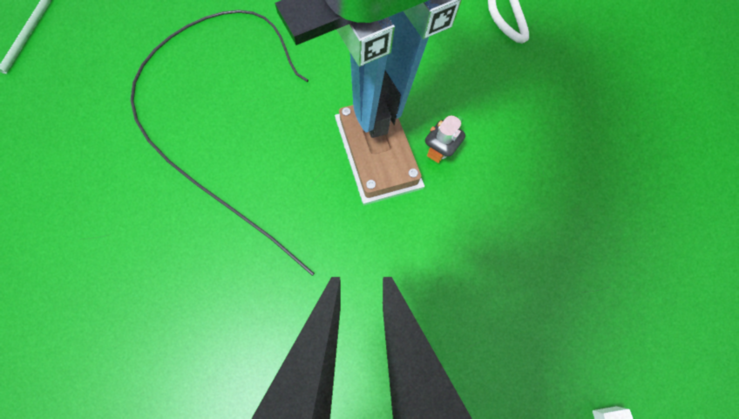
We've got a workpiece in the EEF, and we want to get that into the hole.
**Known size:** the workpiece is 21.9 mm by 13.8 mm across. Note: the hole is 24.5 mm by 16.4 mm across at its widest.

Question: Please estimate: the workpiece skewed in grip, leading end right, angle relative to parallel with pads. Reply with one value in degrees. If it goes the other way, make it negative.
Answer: 0

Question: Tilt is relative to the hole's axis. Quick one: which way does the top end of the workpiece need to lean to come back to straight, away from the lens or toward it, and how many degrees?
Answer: Away from the lens, 4°

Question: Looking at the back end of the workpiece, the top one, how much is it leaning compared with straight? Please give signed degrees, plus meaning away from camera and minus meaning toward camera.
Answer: -4°

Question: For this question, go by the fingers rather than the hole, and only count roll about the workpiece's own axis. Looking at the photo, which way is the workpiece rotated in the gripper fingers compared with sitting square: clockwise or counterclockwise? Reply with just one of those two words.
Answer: clockwise

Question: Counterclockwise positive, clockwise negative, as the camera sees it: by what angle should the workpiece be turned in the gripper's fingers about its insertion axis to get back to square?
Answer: 11°

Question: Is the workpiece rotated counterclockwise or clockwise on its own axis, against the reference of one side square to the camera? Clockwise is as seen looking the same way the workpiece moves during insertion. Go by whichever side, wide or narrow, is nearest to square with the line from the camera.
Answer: counterclockwise

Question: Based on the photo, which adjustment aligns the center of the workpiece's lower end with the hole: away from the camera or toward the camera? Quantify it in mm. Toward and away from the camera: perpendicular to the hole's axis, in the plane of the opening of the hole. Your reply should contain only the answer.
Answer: 5.2 mm toward

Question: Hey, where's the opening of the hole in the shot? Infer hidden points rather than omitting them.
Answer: [377, 138]

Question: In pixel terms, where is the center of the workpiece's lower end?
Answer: [375, 123]

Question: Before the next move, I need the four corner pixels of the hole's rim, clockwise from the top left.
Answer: [362, 127], [382, 123], [392, 148], [371, 154]

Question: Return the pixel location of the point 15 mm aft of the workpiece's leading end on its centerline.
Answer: [376, 112]

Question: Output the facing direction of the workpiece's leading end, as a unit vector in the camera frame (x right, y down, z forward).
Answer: [-0.02, 0.29, 0.96]

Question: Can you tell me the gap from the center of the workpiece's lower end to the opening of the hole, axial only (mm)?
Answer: 11.4

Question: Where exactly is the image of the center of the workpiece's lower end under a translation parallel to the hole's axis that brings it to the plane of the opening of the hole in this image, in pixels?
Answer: [375, 132]

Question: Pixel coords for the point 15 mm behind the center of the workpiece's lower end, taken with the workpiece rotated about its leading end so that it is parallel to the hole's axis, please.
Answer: [376, 111]
